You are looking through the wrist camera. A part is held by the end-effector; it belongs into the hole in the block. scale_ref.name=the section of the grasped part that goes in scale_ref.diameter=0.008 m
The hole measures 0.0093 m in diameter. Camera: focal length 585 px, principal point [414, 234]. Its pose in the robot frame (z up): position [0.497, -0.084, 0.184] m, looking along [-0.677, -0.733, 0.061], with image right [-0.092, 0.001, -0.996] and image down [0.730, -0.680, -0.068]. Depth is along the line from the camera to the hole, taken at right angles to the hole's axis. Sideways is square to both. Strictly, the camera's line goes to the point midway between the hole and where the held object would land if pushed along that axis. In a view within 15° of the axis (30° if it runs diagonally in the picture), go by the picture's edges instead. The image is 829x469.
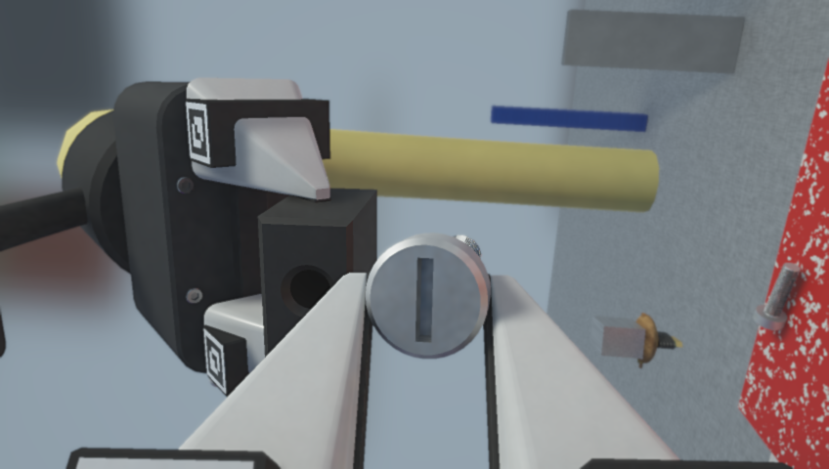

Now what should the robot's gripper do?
Swing the part's rear end 9 degrees right and 5 degrees away from the camera, pivoting on its tip. Move the part 24.8 mm left and 26.5 mm away from the camera. Then slide it straight in.
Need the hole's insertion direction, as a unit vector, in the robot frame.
[-0.85, -0.53, 0.00]
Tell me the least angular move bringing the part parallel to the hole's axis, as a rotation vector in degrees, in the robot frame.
[-4, 6, -8]
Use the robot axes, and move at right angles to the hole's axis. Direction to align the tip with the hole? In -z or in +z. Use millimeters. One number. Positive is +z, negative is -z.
32.6
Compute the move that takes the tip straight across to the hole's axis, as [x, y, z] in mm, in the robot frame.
[8.5, -13.6, 32.6]
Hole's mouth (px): [308, 292]
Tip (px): [460, 256]
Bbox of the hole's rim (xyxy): [288, 272, 328, 311]
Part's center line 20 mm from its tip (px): [444, 275]
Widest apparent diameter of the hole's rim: 42 px
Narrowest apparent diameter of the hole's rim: 38 px
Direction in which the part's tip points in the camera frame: [0.19, -0.11, 0.98]
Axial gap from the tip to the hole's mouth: 17.3 mm
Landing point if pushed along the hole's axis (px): [460, 232]
